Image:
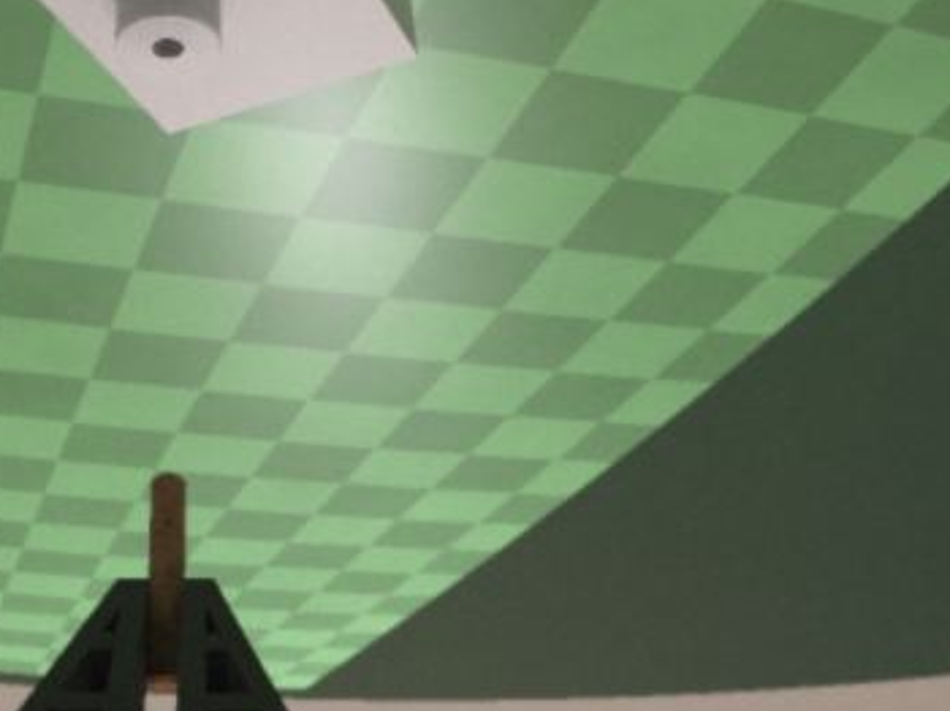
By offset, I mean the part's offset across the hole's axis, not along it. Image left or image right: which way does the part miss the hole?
Image right

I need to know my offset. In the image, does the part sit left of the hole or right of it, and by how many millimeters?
Right of it, 0.7 mm

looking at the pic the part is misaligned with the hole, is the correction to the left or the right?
to the left

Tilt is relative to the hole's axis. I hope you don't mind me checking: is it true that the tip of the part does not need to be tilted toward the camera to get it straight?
No

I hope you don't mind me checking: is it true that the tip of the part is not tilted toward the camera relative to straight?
Yes
